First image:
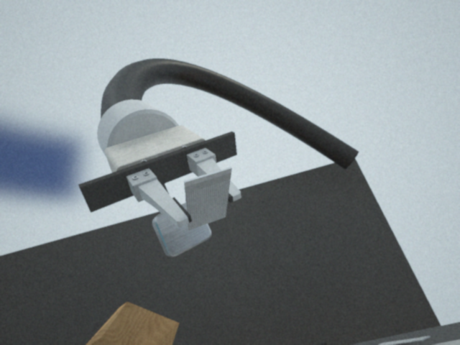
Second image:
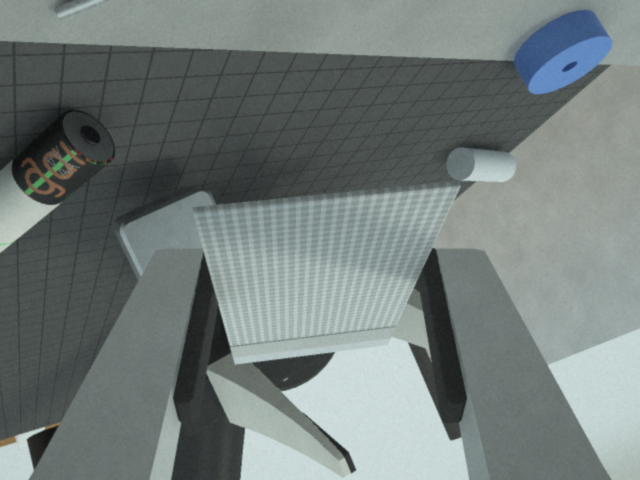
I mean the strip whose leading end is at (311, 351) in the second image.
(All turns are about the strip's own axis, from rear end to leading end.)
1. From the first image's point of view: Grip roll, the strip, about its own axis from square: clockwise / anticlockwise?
Clockwise
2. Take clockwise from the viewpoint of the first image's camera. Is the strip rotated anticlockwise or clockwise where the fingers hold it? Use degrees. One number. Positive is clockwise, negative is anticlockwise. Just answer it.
8
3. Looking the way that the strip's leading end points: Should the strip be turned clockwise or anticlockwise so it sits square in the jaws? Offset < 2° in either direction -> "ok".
Clockwise
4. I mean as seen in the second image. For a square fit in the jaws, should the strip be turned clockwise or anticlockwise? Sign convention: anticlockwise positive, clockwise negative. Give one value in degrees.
-8
